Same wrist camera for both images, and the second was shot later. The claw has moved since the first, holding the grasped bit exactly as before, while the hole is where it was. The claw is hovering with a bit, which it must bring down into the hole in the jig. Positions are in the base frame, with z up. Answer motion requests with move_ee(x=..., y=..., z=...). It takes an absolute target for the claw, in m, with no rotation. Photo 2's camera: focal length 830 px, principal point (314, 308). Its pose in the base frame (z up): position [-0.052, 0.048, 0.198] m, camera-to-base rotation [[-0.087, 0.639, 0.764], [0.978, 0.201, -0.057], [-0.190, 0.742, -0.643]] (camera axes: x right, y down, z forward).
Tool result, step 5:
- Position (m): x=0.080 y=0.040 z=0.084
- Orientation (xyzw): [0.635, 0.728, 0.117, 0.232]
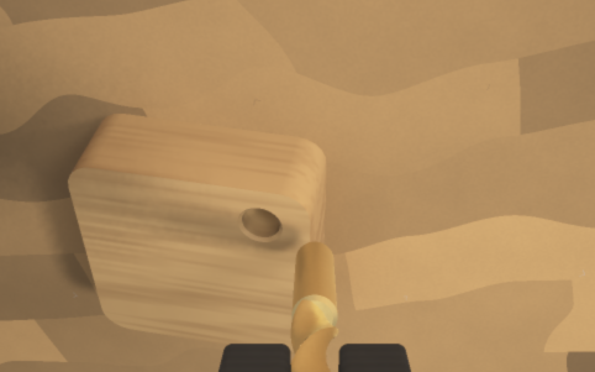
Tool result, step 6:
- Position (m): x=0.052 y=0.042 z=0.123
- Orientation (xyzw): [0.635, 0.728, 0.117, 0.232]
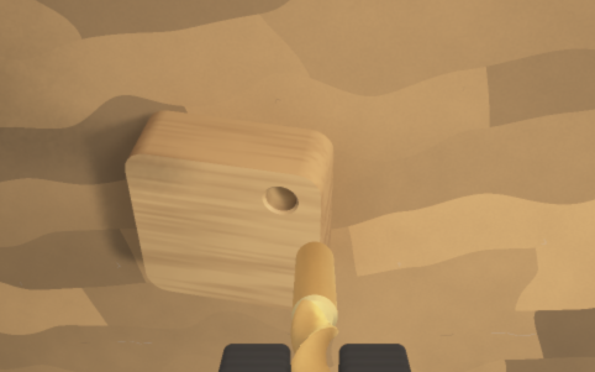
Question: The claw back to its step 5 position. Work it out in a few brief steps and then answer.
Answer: Now at x=0.052 y=0.042 z=0.123
Move by x=0.028 y=-0.002 z=-0.039
x: 0.052 + 0.028 = 0.080
y: 0.042 - 0.002 = 0.040
z: 0.123 - 0.039 = 0.084
=> move_ee(x=0.080, y=0.040, z=0.084)
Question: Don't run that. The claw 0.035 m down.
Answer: move_ee(x=0.052, y=0.042, z=0.088)
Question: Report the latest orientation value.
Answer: [0.635, 0.728, 0.117, 0.232]
